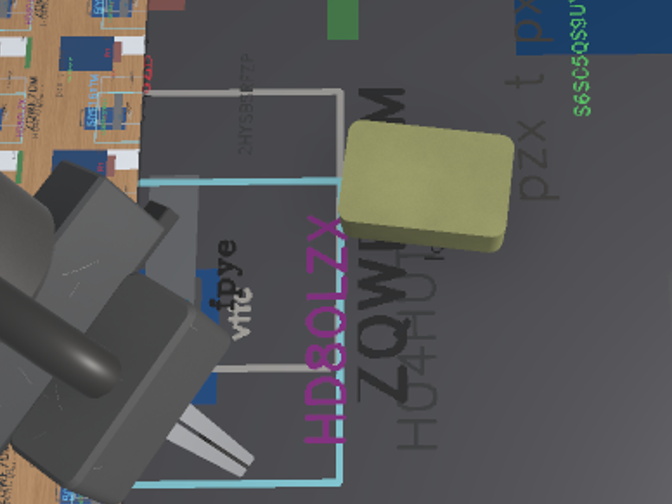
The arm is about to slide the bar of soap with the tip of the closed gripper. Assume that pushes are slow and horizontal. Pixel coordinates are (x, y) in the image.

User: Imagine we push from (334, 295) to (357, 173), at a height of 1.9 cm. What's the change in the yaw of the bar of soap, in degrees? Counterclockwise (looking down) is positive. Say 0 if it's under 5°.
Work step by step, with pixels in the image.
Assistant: In the image, it goes mostly up.
The center of mass is at (426, 187). Projected to the push's height, it's at (426, 181).
The push's line passes left of the center of mass.
Pushing up, left of the center of mass, turns it clockwise.
Answer: -27
